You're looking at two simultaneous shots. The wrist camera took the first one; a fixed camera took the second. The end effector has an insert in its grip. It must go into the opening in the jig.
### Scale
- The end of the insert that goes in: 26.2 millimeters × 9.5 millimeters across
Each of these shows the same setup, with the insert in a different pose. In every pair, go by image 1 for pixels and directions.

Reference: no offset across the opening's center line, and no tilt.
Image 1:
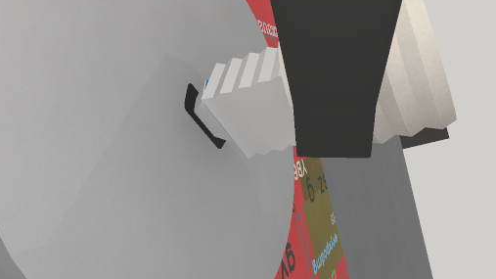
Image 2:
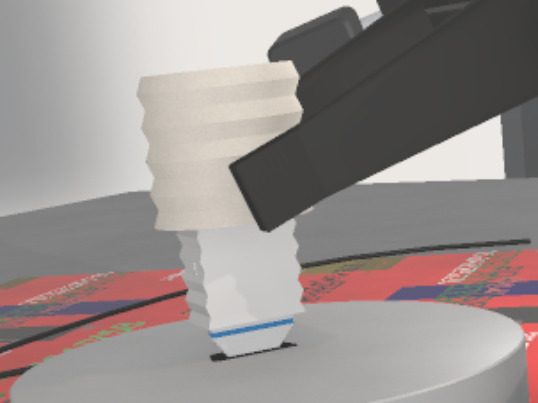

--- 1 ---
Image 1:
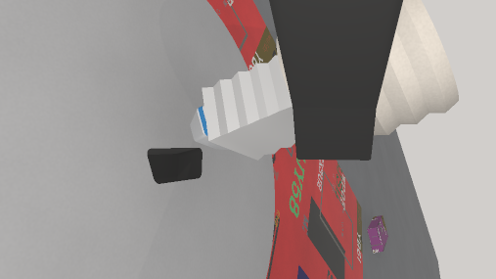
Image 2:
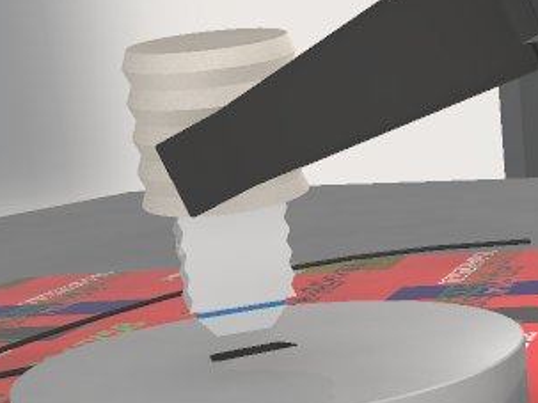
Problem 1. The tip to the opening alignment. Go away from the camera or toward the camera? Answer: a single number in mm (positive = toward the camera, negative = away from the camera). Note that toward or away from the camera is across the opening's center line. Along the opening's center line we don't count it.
5.3
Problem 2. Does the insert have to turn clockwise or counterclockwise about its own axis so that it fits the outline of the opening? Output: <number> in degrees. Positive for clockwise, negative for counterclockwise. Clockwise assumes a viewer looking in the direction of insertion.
-13
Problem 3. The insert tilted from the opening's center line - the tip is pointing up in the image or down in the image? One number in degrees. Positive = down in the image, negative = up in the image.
7
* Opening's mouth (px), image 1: (178, 164)
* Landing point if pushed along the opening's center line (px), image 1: (184, 143)
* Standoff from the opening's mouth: 8.6 mm

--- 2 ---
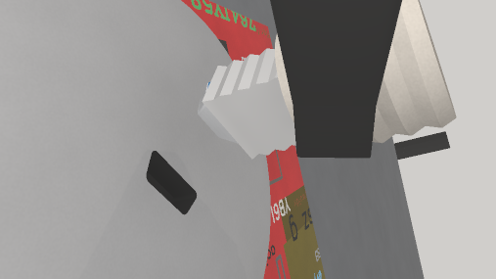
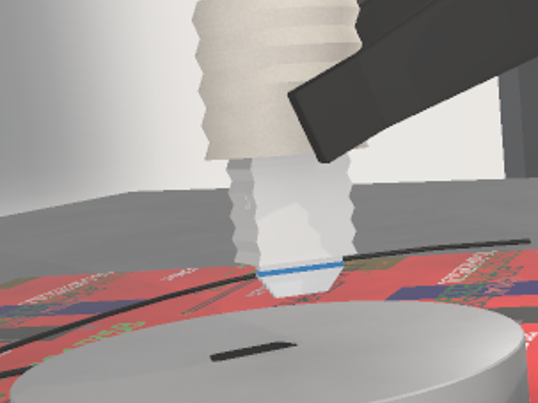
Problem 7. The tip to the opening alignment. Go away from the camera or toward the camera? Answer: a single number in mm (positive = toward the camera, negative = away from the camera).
4.9
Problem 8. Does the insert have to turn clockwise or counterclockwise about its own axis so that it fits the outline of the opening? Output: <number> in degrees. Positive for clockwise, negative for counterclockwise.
1
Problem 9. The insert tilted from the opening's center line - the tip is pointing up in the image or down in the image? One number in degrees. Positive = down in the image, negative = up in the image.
1
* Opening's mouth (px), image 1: (171, 185)
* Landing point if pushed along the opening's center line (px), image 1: (170, 131)
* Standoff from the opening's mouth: 17.5 mm

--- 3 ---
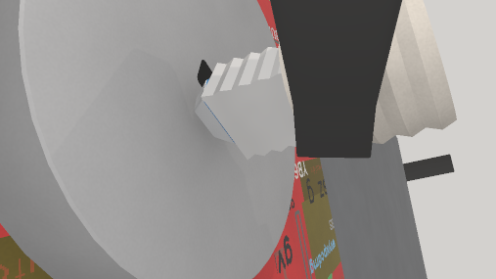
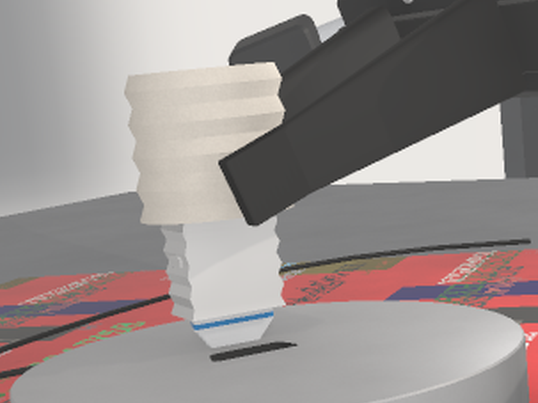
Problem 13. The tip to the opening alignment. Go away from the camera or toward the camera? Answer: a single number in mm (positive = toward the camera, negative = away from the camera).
-11.5
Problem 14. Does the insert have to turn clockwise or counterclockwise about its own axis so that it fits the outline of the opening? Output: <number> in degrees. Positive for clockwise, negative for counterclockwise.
2
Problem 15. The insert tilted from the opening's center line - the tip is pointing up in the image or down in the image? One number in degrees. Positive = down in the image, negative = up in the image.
1
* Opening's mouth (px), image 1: (216, 93)
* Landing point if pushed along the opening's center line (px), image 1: (205, 119)
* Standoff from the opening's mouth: 0.6 mm

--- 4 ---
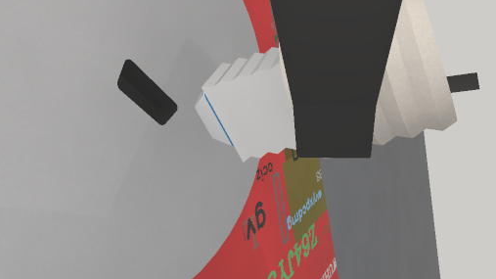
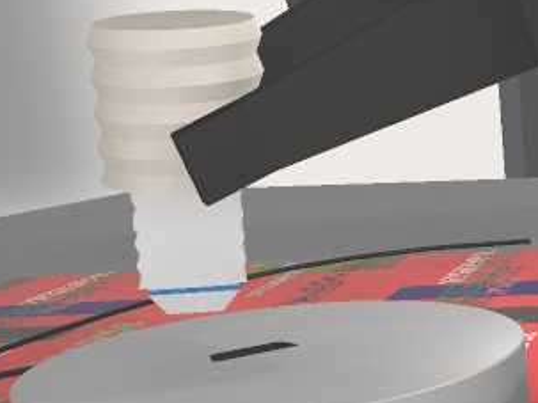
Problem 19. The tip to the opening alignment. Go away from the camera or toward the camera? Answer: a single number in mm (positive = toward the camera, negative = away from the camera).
10.3
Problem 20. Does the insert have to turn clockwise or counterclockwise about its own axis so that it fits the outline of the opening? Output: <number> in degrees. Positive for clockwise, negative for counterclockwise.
-20
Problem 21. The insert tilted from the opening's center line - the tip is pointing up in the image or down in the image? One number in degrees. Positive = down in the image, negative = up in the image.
7
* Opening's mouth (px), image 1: (148, 95)
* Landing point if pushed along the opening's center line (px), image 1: (173, 123)
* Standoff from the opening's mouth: 15.3 mm

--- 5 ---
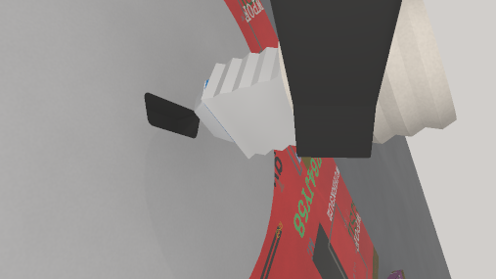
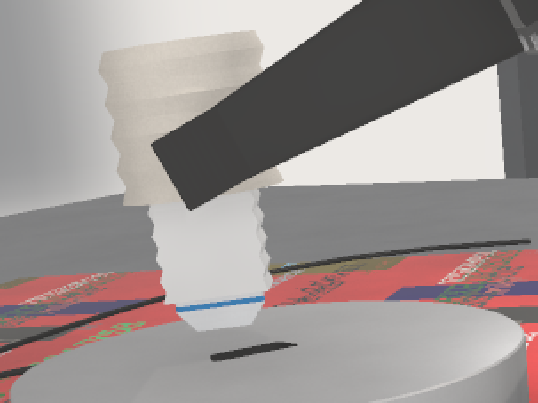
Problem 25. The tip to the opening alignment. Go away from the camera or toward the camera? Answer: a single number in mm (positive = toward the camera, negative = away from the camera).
5.4
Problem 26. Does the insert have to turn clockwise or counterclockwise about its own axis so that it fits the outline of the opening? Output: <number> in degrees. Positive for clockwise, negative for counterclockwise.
-27
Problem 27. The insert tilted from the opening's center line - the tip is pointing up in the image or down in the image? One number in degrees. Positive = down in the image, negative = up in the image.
-2
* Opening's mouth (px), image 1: (174, 117)
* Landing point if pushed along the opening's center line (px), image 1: (187, 125)
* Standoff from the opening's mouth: 8.6 mm
